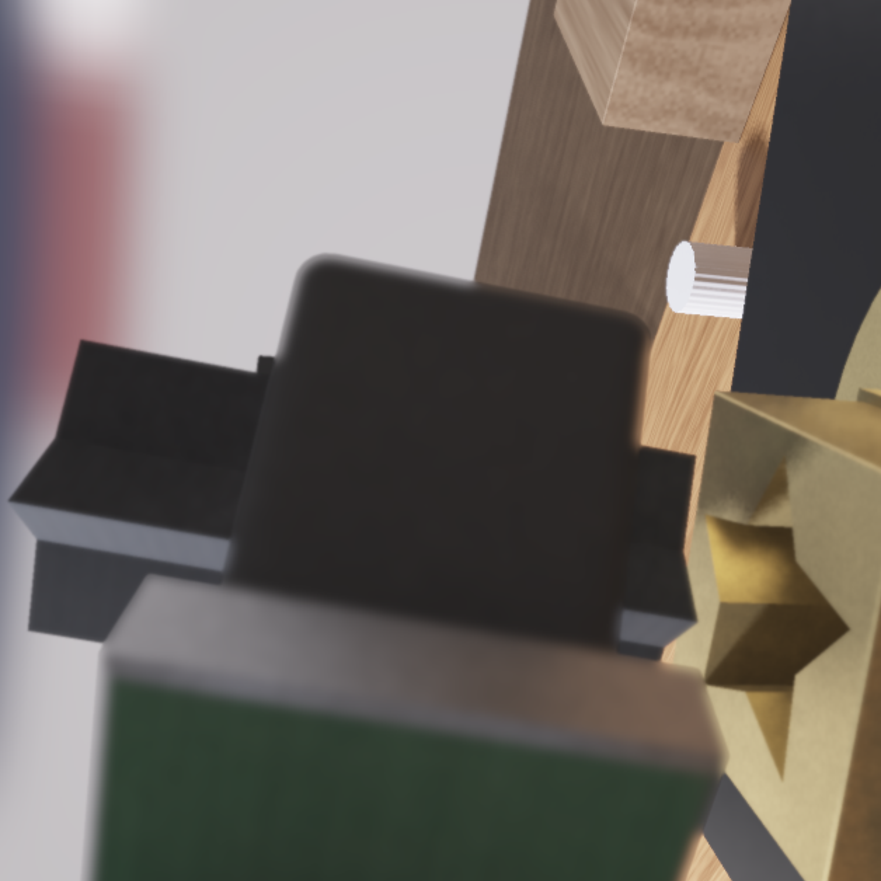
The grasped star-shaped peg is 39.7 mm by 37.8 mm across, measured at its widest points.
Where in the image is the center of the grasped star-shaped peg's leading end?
(657, 583)

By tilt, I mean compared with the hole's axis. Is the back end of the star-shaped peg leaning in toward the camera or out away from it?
away

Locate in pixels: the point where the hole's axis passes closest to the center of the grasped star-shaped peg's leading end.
(679, 607)

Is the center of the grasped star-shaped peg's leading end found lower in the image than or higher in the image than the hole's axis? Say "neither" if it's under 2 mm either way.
higher

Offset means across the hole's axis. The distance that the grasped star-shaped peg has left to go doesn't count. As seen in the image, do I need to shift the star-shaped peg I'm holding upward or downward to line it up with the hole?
downward

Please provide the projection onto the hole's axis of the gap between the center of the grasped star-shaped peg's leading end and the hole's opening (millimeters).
12.0 mm

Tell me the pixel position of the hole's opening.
(758, 610)

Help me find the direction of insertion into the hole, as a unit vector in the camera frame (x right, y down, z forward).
[0.98, 0.07, 0.20]

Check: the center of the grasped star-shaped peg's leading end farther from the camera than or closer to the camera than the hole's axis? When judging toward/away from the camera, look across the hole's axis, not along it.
farther

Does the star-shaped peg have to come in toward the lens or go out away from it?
in

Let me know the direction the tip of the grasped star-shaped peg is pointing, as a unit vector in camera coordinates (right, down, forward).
[0.98, 0.19, 0.08]

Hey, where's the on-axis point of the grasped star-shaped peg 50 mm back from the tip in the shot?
(319, 523)

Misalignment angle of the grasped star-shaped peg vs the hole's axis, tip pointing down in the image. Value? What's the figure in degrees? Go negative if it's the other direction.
8.0

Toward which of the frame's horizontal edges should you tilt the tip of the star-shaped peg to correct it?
Toward the top edge

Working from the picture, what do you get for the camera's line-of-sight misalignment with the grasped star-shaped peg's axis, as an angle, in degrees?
74.3 deg

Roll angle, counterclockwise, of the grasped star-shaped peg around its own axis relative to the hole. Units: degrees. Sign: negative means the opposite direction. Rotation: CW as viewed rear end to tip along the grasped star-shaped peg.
-9.7

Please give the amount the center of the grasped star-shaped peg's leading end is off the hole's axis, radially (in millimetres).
8.3 mm
